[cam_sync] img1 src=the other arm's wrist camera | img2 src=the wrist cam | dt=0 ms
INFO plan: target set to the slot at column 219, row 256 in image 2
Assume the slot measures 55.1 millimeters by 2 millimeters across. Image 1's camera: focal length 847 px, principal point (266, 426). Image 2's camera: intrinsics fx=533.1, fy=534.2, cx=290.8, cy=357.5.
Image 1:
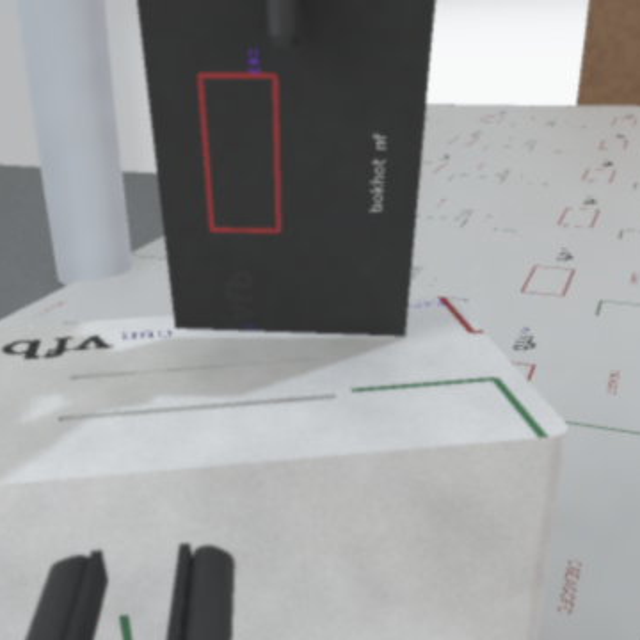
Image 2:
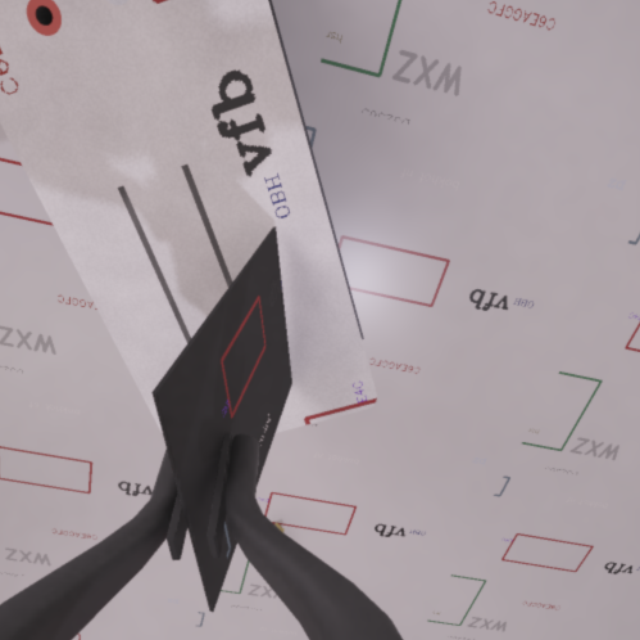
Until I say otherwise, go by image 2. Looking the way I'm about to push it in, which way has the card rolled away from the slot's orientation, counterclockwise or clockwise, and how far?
Clockwise, 12°.
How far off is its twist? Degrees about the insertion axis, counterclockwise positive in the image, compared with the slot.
-12
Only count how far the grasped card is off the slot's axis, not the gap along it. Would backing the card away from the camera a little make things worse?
Yes
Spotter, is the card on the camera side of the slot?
No
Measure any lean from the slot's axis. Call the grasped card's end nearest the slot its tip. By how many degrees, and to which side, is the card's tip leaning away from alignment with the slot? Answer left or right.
11 degrees, right
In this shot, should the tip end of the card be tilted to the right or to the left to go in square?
It should be tilted to the left.
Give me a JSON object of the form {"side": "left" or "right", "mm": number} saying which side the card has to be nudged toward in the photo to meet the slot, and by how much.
{"side": "left", "mm": 22.0}
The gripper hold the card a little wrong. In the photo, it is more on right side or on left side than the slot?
Right side
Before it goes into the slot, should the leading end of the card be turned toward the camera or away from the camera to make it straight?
away
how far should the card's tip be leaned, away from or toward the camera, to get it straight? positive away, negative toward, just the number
+5°
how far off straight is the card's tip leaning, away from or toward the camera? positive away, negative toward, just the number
-5°
